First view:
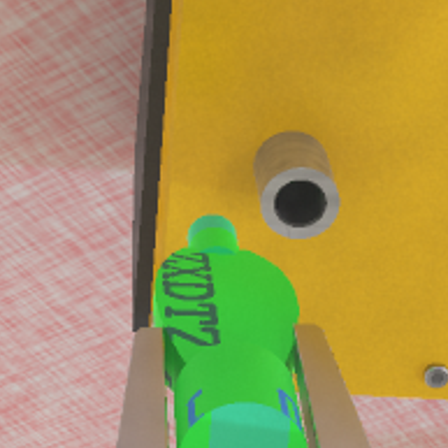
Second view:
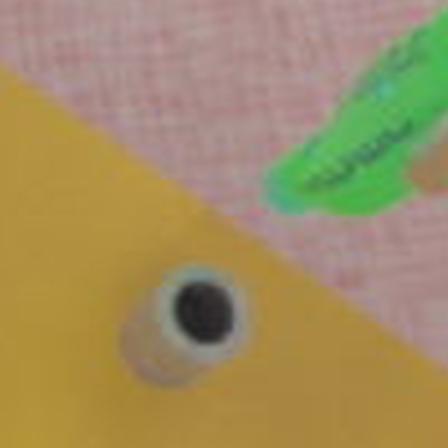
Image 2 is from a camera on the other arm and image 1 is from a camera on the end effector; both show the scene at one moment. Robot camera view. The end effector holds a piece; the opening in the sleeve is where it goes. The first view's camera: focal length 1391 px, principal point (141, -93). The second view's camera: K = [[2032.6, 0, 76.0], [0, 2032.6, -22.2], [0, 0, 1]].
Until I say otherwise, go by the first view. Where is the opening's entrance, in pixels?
(300, 203)
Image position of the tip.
(211, 236)
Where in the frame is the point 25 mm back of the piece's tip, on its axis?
(223, 321)
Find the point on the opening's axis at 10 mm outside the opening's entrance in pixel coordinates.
(308, 236)
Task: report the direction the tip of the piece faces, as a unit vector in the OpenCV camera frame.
[-0.01, -0.21, 0.98]
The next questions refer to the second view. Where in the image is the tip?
(288, 189)
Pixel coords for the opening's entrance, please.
(204, 312)
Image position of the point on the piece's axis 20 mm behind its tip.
(373, 135)
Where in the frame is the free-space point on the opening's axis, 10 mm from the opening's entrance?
(236, 287)
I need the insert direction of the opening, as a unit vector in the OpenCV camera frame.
[-0.32, 0.43, 0.84]
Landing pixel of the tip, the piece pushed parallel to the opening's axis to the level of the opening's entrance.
(252, 219)
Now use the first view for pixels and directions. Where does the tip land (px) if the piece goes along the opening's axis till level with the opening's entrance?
(207, 200)
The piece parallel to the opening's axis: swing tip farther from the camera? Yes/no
no
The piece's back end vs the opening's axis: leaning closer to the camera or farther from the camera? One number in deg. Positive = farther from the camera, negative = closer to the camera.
-3.7
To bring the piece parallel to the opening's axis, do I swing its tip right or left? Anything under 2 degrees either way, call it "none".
none
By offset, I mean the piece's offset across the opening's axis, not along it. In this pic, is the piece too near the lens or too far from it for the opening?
Too near
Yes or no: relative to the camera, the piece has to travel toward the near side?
No
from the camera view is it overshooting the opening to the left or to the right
to the left
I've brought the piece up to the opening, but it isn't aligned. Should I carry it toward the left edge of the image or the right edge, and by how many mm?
The right edge, 13.9 mm
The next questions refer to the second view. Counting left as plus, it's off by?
-6.8 mm
